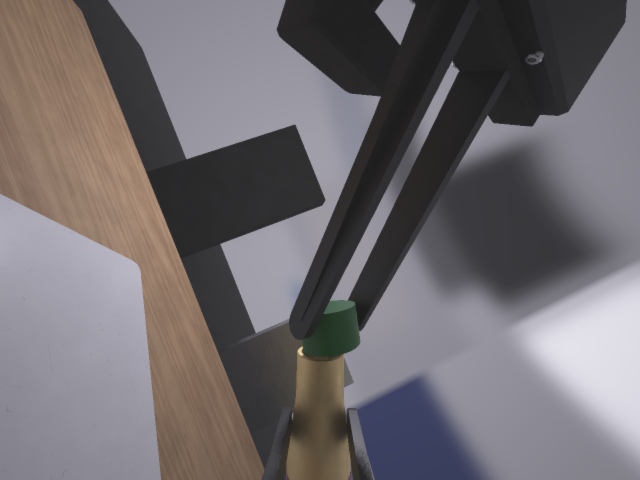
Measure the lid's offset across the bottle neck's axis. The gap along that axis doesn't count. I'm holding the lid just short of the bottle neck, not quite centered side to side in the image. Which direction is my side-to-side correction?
Leftward.
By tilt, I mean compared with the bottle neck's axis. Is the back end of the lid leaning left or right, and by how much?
Left, 9°
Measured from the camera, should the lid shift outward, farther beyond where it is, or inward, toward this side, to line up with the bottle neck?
Outward
